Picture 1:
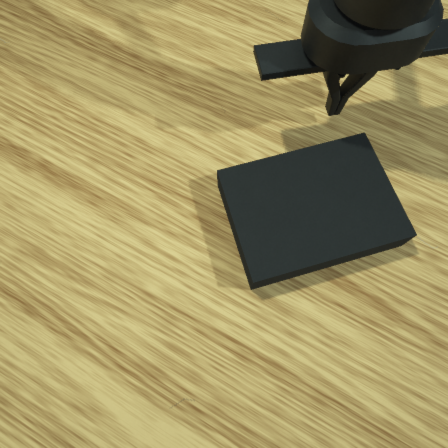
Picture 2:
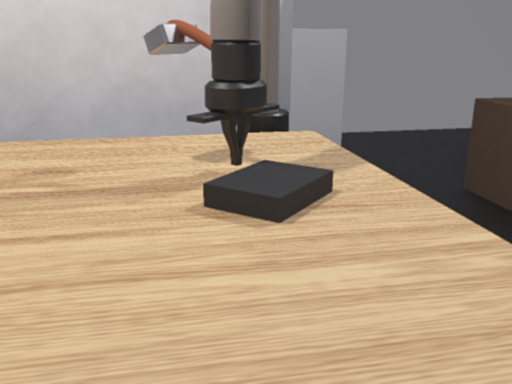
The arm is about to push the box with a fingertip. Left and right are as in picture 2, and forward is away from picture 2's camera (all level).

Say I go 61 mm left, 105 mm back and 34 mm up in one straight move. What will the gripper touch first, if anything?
Nothing
